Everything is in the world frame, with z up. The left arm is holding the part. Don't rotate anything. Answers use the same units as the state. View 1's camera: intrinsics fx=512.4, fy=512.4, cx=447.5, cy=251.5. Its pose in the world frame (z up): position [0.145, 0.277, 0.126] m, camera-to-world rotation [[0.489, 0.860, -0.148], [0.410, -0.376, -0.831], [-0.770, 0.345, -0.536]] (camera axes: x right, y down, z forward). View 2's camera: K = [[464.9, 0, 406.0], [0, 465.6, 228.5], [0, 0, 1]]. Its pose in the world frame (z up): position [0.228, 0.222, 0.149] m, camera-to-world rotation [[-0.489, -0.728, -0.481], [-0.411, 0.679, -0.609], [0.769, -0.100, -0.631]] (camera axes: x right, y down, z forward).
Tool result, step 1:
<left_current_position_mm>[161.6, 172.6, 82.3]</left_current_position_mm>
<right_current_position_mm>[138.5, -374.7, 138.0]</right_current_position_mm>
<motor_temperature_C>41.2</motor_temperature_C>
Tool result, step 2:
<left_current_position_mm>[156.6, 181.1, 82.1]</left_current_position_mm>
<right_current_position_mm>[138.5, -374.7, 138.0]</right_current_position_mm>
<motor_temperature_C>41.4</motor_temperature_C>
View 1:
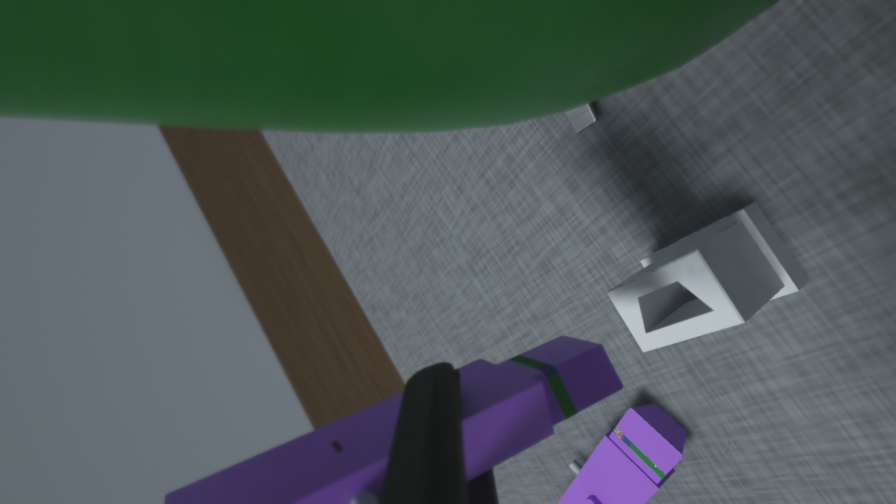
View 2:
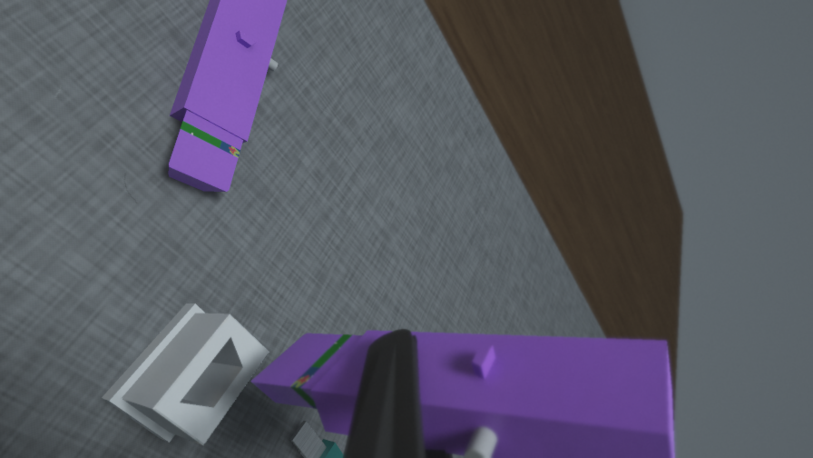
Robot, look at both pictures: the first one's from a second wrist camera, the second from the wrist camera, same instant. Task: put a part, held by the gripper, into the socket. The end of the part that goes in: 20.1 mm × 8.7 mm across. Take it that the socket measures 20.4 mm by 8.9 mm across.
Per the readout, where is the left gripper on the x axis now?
156.6 mm
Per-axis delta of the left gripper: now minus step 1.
[-5.0, 8.5, -0.2]
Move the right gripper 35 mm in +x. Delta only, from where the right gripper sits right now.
[35.0, 0.0, 0.0]
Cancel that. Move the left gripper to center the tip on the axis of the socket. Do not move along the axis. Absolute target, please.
[156.9, 186.1, 82.1]
